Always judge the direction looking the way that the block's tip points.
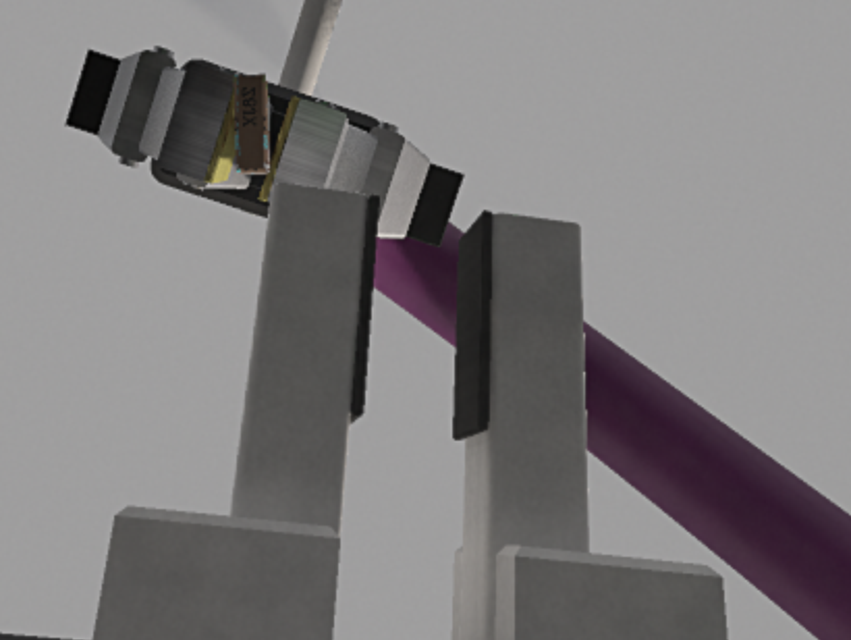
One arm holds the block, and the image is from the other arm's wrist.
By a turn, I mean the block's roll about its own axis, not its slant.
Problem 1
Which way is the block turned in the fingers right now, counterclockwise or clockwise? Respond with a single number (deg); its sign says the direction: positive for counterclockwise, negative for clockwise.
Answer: -19
